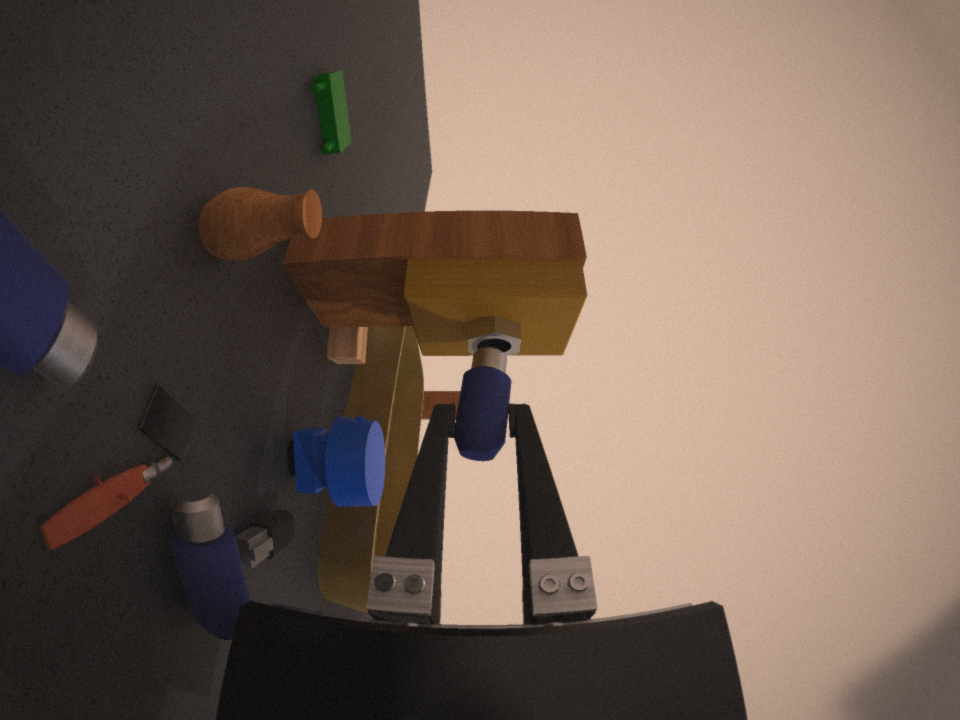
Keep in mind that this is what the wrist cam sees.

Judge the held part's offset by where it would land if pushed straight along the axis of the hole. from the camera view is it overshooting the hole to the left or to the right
to the left
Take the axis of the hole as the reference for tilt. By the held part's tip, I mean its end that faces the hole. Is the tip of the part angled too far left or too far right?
Too far right
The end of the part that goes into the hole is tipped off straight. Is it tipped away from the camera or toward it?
away
